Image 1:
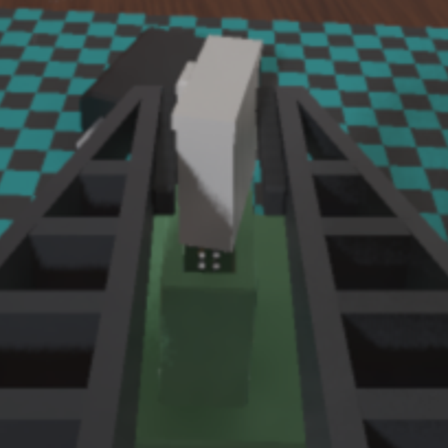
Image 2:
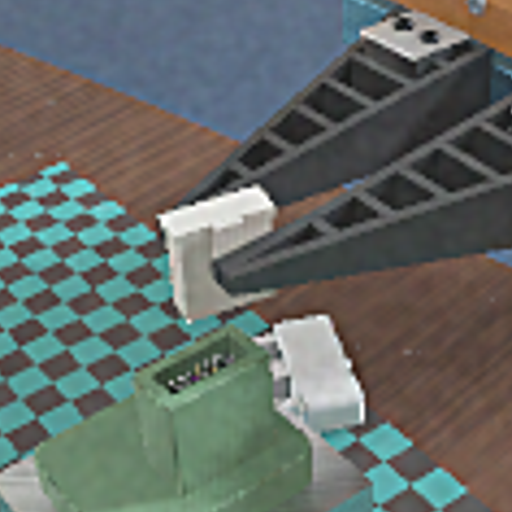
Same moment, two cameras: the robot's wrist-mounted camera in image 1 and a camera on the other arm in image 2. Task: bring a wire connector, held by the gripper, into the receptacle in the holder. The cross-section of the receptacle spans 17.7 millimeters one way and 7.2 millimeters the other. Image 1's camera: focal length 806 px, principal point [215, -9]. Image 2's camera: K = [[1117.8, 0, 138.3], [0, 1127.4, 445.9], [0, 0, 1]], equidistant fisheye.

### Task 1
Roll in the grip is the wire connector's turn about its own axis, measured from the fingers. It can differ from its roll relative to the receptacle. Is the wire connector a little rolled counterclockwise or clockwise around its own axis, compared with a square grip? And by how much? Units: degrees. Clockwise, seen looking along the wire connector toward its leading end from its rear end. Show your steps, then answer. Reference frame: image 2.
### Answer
Across its leading end, its midline runs from [181, 313] to [267, 285]
Square in the fingers, that would run from [186, 319] to [262, 280]
So it's rolled about 12° clockwise
So: clockwise, 12°
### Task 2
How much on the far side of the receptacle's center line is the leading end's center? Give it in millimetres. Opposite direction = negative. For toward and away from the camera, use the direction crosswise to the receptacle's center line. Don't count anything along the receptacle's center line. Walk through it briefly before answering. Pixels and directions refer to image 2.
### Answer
Image 2: leading end at [224, 299], receptacle at [201, 364]
Image 1: leading end at [220, 203], receptacle at [209, 226]
Let g be the gap along the axis, d the offset away from image 2's camera, and s the offset to the right in image 2
s ≈ 5.8 mm
In image 2 it looks 10.9 mm out along the axis: 0.77 g + 0.64 d - 0.01 s = 10.9
In image 1 it looks 3.0 mm out along the axis: 0.74 g - 0.32 d - 0.58 s = 3.0
Solving: g = 10.5 mm, d = 4.5 mm
So: 4.5
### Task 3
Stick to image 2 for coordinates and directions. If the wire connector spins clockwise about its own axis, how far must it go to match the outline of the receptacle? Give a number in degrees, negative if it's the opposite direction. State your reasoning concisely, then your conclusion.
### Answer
Across its leading end, its midline runs from [181, 313] to [267, 285]
Matched to the receptacle, that would run from [186, 319] to [262, 280]
So it's rolled about 12° clockwise
So: -12
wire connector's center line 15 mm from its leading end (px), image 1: [220, 106]
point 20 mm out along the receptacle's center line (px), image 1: [215, 110]
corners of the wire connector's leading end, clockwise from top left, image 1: [210, 160], [255, 166], [232, 253], [179, 245]
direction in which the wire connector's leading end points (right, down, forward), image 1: [0.00, 0.90, 0.43]
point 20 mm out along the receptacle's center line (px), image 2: [188, 275]
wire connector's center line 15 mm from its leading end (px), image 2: [218, 231]
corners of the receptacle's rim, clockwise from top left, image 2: [150, 375], [228, 334], [251, 353], [171, 395]
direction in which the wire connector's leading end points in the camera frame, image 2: [0.12, 0.69, 0.72]
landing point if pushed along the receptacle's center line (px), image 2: [230, 344]
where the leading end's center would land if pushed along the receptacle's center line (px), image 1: [216, 264]
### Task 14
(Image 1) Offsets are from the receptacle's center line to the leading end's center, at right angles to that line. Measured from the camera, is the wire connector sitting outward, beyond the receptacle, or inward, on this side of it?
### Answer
Inward
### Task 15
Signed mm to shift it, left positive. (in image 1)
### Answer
1.2 mm
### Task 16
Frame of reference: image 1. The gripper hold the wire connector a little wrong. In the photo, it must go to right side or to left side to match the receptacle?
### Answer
Left side
